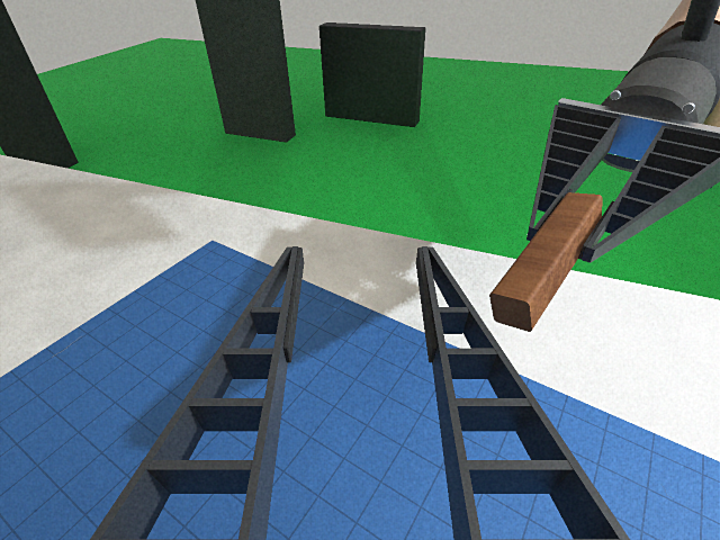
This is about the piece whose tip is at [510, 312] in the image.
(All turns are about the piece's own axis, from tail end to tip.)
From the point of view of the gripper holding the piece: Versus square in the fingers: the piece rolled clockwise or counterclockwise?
clockwise

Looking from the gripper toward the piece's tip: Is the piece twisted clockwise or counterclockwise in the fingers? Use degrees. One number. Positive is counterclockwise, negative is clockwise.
-15
